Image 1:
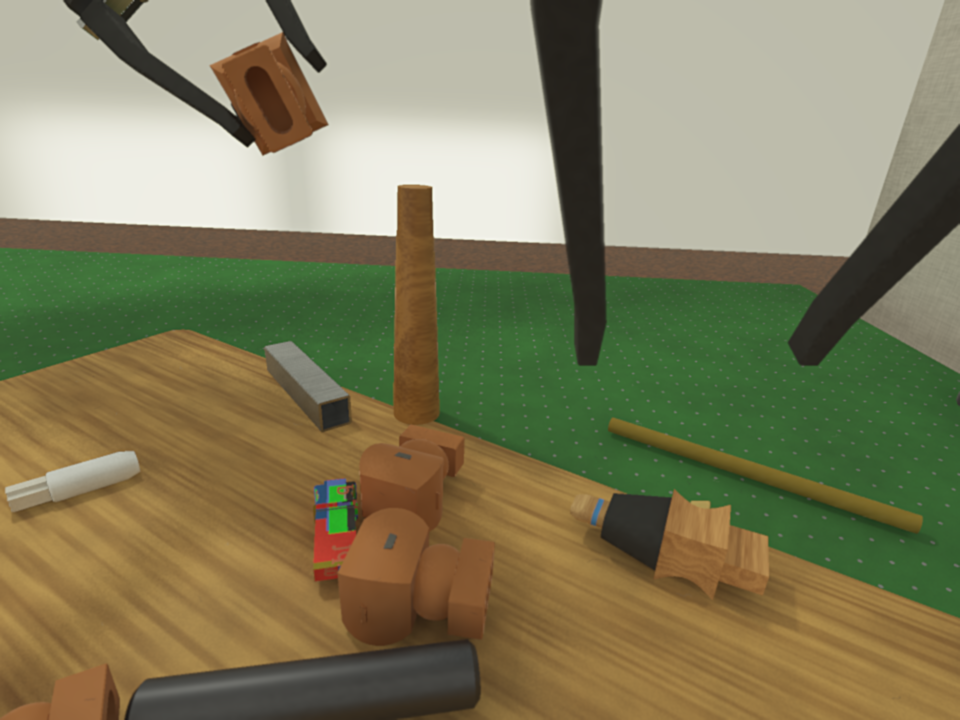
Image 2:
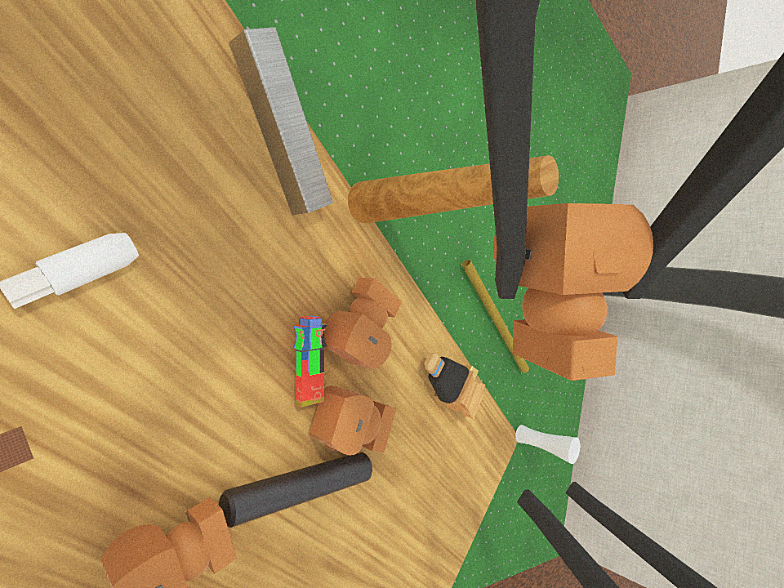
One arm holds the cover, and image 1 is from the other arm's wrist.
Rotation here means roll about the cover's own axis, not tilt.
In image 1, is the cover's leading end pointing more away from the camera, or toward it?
toward

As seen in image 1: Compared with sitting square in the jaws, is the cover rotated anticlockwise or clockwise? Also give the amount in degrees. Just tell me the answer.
clockwise, 19°
